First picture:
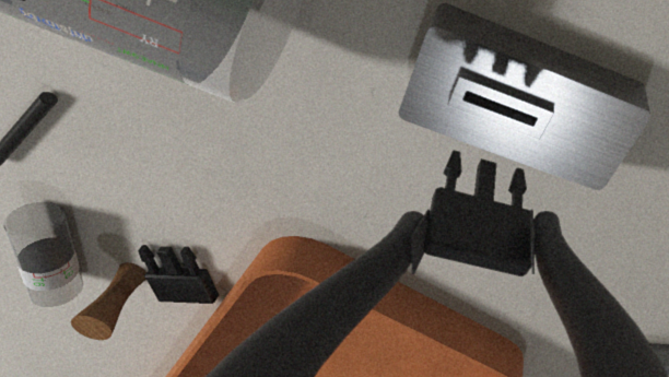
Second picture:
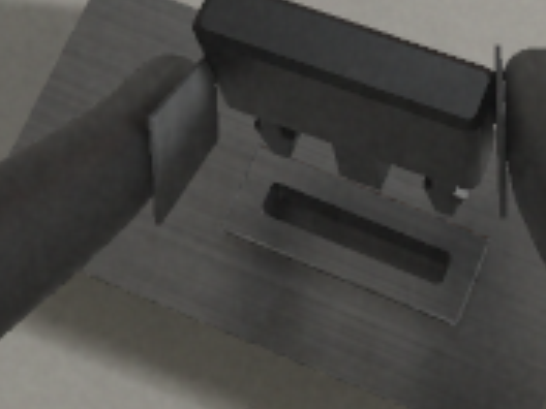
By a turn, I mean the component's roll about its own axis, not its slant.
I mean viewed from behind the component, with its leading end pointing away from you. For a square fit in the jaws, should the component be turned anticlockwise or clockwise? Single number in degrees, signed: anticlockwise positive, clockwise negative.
21

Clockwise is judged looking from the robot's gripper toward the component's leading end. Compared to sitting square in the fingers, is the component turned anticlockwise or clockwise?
Clockwise
